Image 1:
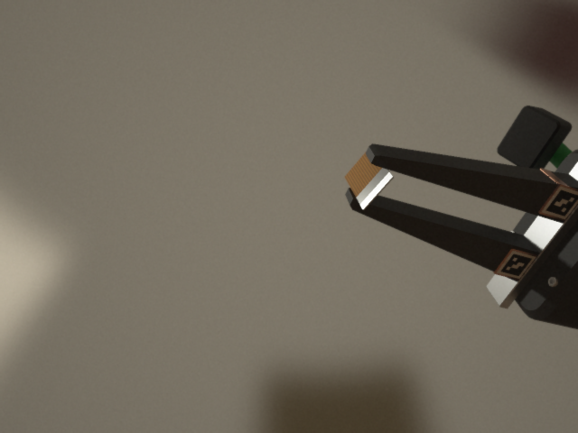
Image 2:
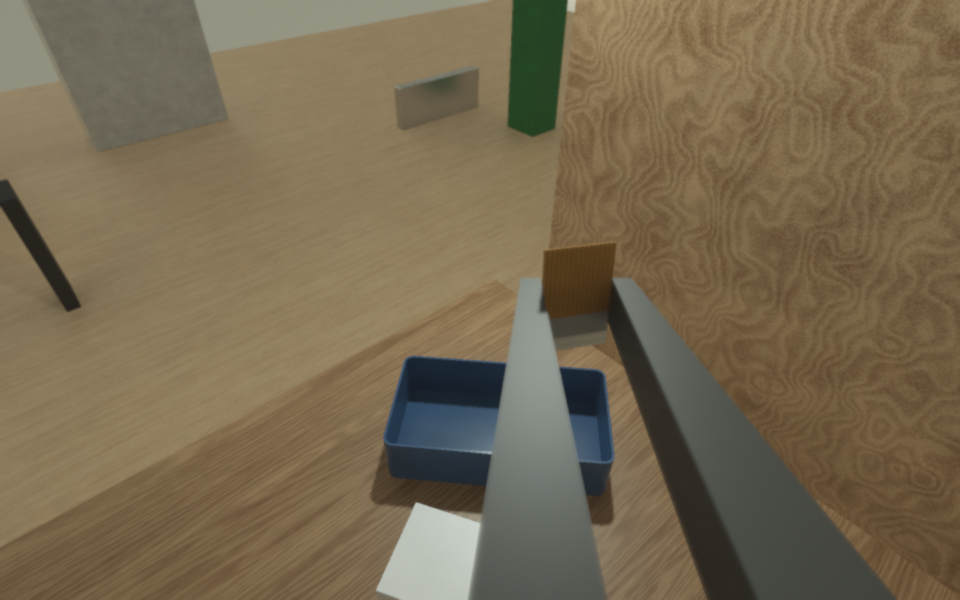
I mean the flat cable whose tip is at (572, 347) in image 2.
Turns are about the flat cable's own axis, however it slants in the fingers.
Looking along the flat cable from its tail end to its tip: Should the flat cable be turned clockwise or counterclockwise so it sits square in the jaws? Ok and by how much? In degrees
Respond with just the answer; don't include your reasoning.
clockwise, 16.4 degrees
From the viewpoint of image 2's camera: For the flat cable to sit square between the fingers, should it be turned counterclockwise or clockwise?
clockwise
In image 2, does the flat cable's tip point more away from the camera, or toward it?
away
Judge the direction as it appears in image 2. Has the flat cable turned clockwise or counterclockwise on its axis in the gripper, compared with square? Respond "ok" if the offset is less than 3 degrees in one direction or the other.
counterclockwise
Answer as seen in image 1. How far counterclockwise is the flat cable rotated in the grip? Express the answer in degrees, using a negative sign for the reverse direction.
-16.4
